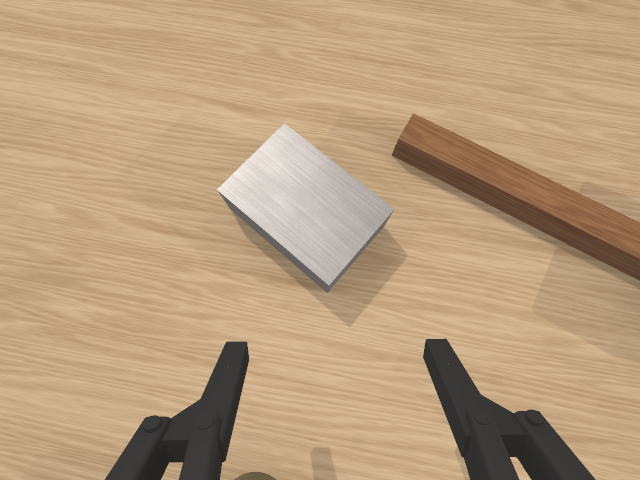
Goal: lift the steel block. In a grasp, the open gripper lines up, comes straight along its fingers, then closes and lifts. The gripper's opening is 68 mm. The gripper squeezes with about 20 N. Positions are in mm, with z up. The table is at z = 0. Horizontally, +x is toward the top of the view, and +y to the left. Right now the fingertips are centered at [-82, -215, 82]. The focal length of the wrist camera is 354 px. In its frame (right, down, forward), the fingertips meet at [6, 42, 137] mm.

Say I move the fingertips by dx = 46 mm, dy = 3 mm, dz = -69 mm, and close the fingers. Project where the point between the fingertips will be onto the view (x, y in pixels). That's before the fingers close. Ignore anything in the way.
[324, 267]

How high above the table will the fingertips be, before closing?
13 mm

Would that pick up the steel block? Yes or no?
No
